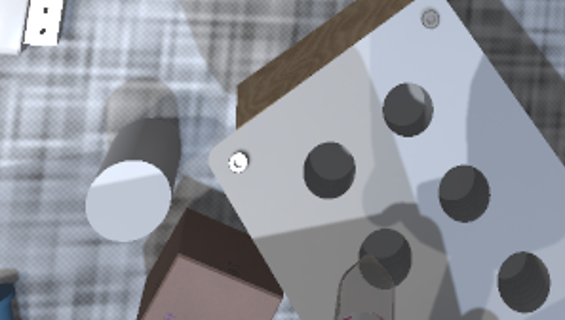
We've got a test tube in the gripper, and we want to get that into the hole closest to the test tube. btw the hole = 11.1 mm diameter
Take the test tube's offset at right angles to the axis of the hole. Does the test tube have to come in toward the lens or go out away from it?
out
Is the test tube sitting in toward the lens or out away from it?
in
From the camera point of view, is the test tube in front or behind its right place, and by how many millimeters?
In front, 3.1 mm
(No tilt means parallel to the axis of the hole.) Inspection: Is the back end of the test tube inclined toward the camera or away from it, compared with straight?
The back end is inclined 14° away from the camera.
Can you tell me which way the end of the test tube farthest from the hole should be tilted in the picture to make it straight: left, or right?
Right
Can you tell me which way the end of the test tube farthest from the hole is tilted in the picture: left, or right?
Left
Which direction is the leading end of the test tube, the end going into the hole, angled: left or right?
right
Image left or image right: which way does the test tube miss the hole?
Image left
